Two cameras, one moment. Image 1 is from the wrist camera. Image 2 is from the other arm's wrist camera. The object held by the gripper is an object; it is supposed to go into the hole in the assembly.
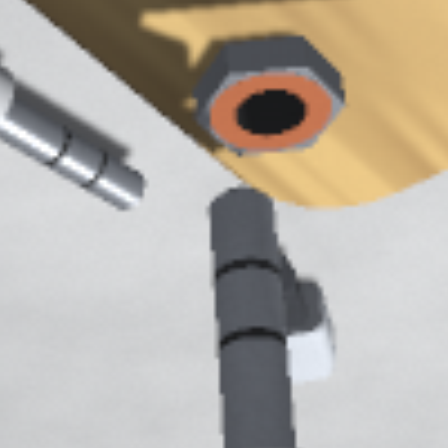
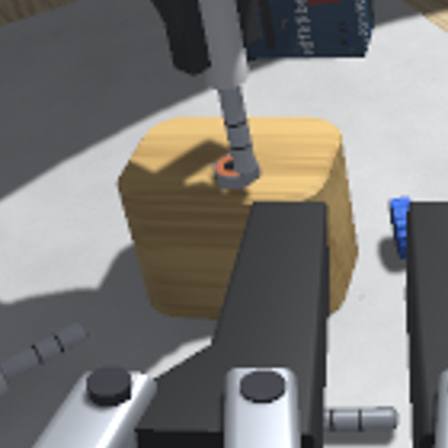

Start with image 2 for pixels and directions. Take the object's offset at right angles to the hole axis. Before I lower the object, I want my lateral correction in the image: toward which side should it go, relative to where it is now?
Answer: The left.

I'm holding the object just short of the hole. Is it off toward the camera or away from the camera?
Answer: It's off toward the camera.

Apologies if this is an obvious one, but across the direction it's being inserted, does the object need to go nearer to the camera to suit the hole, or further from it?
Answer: further
